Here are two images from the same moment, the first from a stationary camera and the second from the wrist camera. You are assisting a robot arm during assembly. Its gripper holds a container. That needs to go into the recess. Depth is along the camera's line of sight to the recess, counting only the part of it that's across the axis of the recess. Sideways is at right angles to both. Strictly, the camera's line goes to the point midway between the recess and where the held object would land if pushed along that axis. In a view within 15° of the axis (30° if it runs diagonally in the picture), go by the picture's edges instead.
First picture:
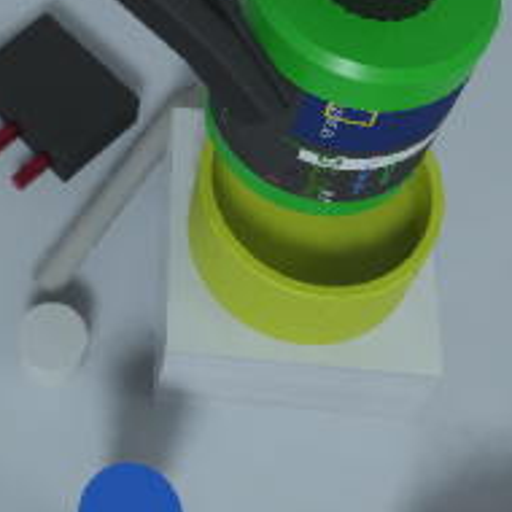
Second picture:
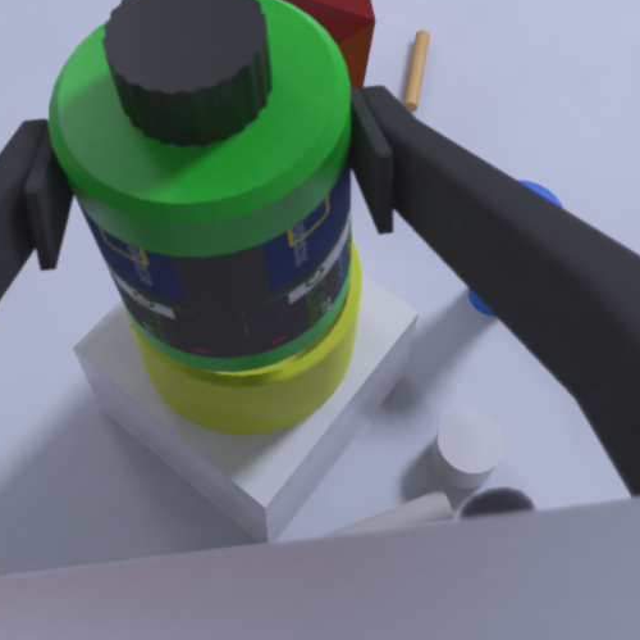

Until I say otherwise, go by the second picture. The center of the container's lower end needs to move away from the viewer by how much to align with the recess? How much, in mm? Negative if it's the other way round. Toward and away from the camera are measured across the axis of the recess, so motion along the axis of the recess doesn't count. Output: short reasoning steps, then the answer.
The second picture: lower end at (236,267), recess at (242,273)
The first picture: lower end at (311,119), recess at (321,181)
Let g be the gap along the axis, d the offset away from the second picture's camera, and s the offset to the right in the second picture
s ≈ -1.1 mm
In the second picture it looks 1.2 mm out along the axis: 0.48 g + 0.88 d + 0.01 s = 1.2
In the first picture it looks 11.0 mm out along the axis: 0.45 g - 0.37 d - 0.81 s = 11.0
Solving: g = 16.3 mm, d = -7.5 mm
So: 7.5
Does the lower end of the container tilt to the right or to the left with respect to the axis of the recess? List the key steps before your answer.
Lower end at (236,267)
50 mm back along its center line: (201,109)
If it were straight, that would be at (220,109)
The difference has a component of 18.9 px to the left
At about 6.5 px/mm, that's 18.9 / 6.5 = 2.9 mm
Its rear end leans asin(2.9 / 50) = 3° that way, so its lower end points to the right
So: right
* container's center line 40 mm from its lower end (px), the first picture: (355,16)
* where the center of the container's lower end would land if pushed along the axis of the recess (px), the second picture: (240,304)
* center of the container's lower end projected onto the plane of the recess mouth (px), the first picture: (299,153)
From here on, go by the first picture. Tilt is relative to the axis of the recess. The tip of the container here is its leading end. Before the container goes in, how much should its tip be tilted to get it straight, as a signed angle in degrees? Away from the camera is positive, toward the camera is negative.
+3°
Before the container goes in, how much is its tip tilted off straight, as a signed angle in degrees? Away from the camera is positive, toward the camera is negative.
-3°
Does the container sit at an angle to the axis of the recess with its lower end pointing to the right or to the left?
left
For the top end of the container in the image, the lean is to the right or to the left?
right
